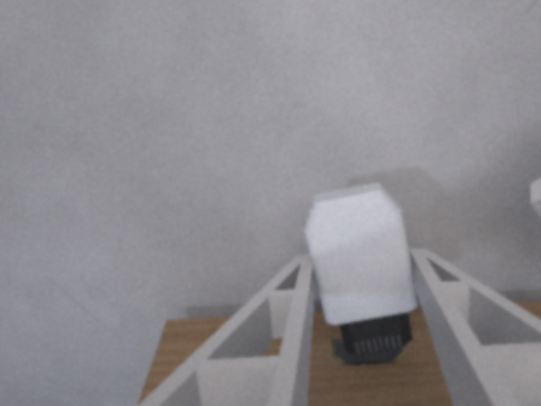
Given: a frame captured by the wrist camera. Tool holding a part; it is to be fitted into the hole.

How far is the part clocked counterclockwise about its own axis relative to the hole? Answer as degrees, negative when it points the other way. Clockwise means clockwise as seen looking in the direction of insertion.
0

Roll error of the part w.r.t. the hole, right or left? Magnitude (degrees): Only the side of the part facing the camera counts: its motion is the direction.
0 degrees

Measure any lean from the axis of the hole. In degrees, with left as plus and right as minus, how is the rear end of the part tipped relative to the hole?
+10°

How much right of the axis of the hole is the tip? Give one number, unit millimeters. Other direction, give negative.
2.7

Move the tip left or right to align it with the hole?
left

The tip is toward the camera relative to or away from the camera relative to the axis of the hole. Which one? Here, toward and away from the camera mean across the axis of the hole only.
toward

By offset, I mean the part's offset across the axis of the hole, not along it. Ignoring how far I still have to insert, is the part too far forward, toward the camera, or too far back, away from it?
It's too far forward.

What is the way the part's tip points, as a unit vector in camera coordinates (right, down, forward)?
[0.20, 0.92, 0.34]

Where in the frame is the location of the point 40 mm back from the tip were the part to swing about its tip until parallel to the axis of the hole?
(378, 212)

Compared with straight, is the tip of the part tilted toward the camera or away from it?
The tip is tilted 14° toward the camera.

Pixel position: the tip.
(379, 344)

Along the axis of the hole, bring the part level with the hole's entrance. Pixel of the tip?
(379, 358)

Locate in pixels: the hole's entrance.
(368, 350)

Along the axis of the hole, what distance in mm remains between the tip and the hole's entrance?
5.4 mm
